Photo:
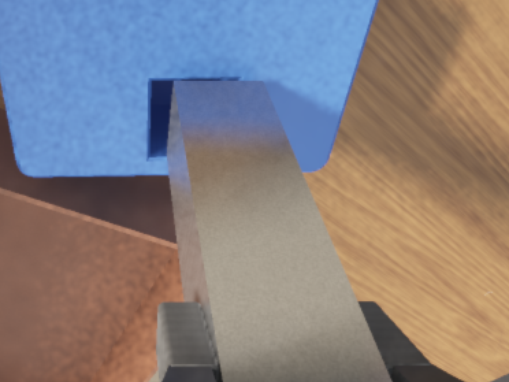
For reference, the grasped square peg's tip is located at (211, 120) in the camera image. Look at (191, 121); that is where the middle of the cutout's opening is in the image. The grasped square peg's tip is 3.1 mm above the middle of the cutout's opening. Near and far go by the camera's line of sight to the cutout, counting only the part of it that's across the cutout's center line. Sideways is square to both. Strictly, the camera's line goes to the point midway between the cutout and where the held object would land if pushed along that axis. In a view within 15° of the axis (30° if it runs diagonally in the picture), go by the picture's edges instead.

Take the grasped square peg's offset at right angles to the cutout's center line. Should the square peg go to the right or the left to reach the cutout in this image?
The left

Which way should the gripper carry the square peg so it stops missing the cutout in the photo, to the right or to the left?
It should carry it to the left.
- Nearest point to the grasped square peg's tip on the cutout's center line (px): (192, 126)

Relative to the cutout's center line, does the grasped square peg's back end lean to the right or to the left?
Left

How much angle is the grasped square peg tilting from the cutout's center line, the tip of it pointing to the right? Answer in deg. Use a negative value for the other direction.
2
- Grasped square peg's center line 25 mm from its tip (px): (223, 169)
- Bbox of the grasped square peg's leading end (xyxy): [166, 80, 263, 154]

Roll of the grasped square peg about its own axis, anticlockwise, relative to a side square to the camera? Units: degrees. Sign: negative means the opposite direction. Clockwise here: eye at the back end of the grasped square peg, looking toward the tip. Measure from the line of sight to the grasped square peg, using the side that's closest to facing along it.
-20
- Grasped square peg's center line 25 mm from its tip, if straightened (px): (225, 161)
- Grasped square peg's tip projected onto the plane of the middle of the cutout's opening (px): (210, 115)
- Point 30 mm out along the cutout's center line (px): (204, 171)

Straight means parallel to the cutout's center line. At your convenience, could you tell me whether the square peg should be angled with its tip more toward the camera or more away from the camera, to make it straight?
Away

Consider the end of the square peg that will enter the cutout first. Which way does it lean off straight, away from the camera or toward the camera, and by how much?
Toward the camera, 6°
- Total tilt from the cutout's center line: 7°
